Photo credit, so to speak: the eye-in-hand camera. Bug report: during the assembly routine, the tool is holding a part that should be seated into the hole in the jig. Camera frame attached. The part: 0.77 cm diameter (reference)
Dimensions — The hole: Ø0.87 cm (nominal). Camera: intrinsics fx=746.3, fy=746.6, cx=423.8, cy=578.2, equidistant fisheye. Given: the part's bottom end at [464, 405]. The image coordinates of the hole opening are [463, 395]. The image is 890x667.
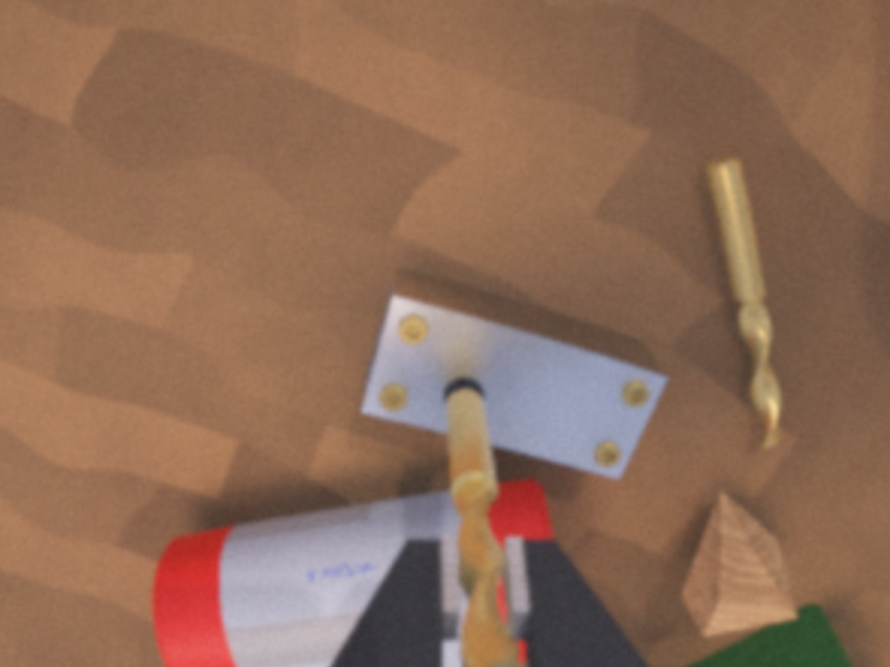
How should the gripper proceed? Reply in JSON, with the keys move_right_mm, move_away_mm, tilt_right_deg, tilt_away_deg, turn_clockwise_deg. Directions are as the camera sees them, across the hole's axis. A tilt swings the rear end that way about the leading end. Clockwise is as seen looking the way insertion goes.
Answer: {"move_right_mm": 0.0, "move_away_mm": 0.0, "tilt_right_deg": 0, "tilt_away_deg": 0, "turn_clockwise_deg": 0}
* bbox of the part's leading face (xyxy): [449, 391, 479, 418]
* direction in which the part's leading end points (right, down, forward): [0.00, -0.63, 0.77]
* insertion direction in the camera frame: [0.00, -0.64, 0.77]
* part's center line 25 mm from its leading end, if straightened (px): [471, 468]
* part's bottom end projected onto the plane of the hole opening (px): [463, 395]
